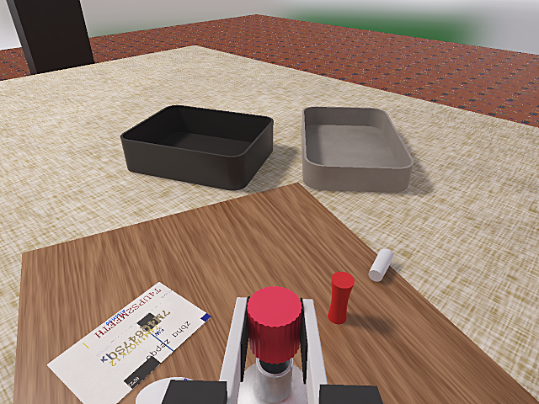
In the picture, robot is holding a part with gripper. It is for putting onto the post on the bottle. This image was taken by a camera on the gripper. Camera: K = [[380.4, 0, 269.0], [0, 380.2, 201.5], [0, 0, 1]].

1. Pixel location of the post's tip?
x=274, y=359
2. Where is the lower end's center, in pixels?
x=274, y=341
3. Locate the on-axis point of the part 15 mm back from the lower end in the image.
x=274, y=314
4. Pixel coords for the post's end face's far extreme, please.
x=274, y=344
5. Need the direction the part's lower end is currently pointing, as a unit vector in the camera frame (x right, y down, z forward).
[0.01, 0.86, 0.52]
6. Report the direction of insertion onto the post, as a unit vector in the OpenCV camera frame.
[-0.01, 0.83, 0.55]
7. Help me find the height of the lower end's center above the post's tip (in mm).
14 mm
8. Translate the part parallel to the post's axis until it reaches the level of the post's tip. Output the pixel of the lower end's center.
x=274, y=363
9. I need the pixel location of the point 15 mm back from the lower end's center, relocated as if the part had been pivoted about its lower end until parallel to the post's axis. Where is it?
x=275, y=316
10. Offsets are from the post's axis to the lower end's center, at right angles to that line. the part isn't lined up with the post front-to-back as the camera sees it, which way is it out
forward, toward the camera
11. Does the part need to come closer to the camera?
No.
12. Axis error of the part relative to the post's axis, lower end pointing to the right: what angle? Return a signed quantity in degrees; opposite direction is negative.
+0.9
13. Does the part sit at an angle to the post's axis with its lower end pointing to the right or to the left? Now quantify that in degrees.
right, 0.9°
